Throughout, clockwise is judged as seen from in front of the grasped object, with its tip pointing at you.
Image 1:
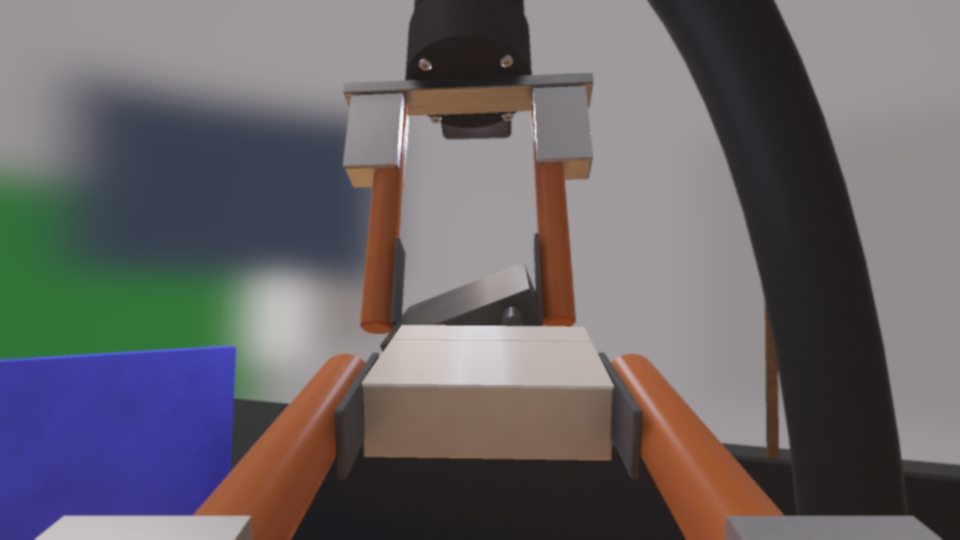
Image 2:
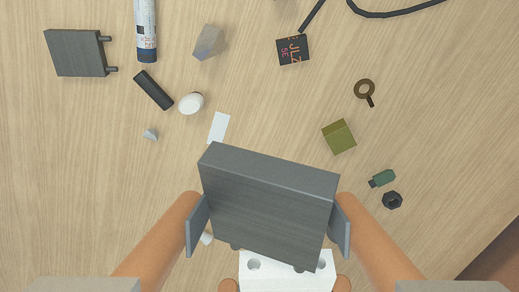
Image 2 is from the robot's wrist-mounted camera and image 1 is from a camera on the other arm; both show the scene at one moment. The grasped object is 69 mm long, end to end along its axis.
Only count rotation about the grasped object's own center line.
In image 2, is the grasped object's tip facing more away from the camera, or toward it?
Away

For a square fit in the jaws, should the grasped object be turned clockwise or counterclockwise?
Clockwise

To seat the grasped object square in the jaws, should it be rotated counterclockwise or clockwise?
Clockwise
